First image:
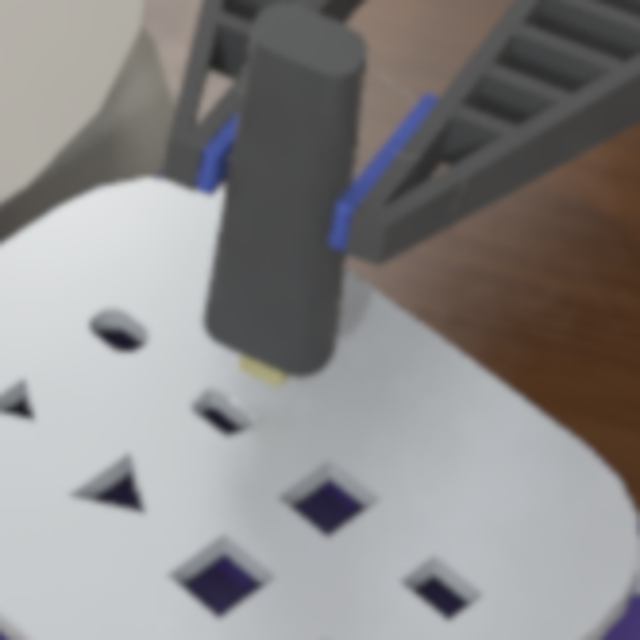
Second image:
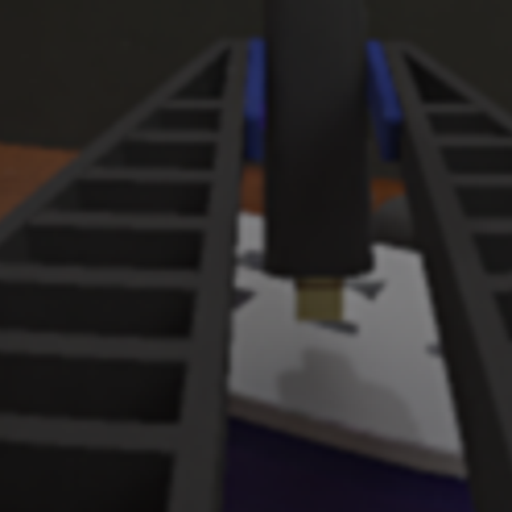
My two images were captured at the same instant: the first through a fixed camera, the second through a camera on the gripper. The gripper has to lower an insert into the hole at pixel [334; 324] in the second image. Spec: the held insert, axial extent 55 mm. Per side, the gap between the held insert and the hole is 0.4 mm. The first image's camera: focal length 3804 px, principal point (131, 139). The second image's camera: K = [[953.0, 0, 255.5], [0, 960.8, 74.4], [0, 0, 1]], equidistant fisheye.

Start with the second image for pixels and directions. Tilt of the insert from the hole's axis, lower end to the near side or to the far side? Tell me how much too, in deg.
Near side, 2°

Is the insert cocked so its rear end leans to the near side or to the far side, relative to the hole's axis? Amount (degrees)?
Far side, 2°

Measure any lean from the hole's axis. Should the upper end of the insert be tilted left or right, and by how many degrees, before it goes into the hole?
Right, 8 degrees

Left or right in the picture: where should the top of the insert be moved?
Right

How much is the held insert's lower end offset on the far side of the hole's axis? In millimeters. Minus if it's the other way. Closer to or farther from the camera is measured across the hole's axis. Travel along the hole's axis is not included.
-5.4

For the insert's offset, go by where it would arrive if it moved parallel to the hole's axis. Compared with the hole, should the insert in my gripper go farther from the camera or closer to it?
It should go farther from the camera.

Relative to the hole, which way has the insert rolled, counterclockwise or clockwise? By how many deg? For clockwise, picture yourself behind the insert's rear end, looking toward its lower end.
Counterclockwise, 21°

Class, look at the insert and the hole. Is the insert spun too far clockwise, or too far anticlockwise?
anticlockwise
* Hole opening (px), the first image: (221, 412)
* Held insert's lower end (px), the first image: (264, 369)
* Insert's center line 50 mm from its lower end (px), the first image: (305, 70)
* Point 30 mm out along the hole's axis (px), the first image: (214, 217)
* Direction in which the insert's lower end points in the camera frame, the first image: [-0.05, 0.64, 0.77]
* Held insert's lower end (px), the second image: (318, 317)
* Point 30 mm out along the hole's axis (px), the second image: (364, 115)
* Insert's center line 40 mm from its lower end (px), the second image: (314, 14)
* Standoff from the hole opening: 3.2 mm
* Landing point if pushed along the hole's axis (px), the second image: (315, 338)
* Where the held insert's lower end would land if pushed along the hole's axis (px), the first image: (265, 389)

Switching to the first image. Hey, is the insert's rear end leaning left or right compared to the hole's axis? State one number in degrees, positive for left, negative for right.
-6

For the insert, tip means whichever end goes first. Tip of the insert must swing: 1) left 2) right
2
